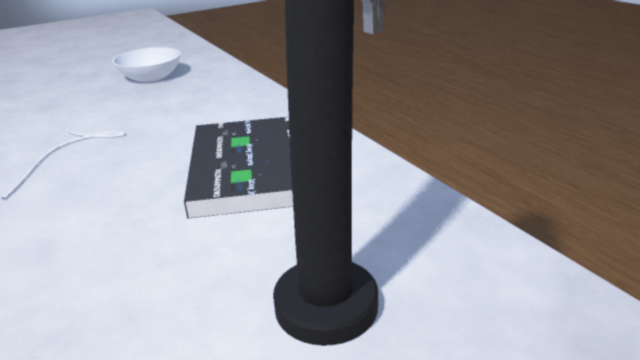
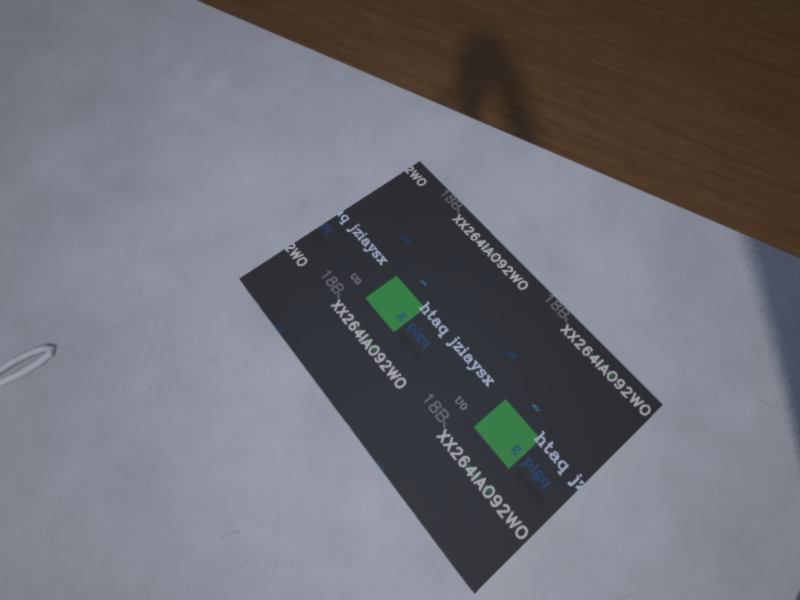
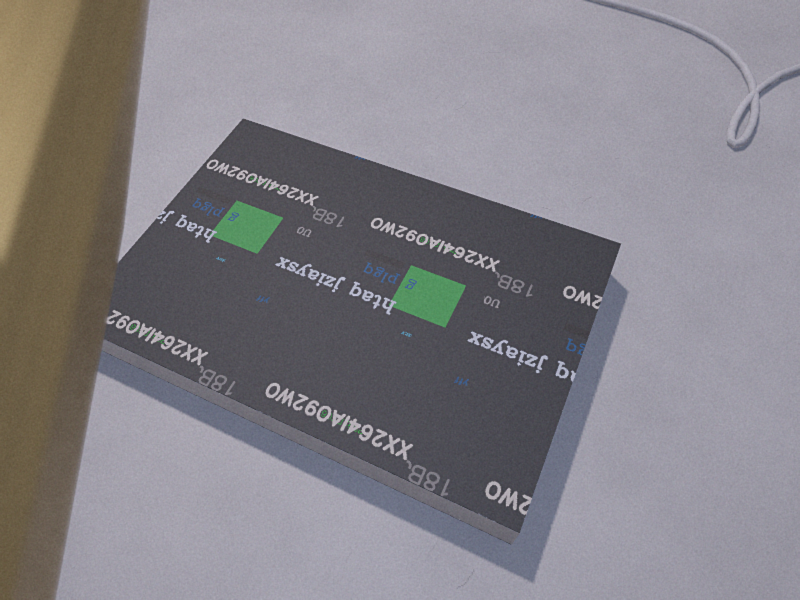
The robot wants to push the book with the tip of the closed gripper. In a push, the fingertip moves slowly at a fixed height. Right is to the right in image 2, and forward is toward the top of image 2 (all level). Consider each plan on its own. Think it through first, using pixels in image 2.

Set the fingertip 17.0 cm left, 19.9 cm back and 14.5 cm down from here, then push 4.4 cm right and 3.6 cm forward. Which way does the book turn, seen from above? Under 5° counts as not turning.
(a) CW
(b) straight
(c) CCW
Center of mass: (440, 344)
Path: (354, 496) to (437, 425)
Looking along the push, its line passes 3.5 cm right of the center of mass.
Pushing on the right turns it counterclockwise.
Answer: c

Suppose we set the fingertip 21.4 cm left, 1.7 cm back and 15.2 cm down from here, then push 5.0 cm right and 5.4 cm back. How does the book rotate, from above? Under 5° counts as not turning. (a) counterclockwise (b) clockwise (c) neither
Center of mass: (440, 344)
Path: (300, 205) to (372, 278)
The line of the push goes through the center of mass.
That leaves almost no lever to turn it.
Answer: c

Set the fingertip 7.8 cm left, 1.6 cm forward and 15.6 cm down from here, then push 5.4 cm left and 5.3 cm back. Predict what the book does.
Center of mass: (440, 344)
Path: (495, 172) to (421, 235)
Looking along the push, its line passes 6.3 cm right of the center of mass.
Pushing on the right turns it counterclockwise.
Answer: It slides, and turns counterclockwise by about 15° (seen from above).

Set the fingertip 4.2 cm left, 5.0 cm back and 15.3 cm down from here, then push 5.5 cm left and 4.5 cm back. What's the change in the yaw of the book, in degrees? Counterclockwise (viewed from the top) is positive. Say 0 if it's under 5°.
Center of mass: (440, 344)
Path: (557, 252) to (479, 314)
The line of the push goes through the center of mass.
That leaves almost no lever to turn it.
Answer: 0
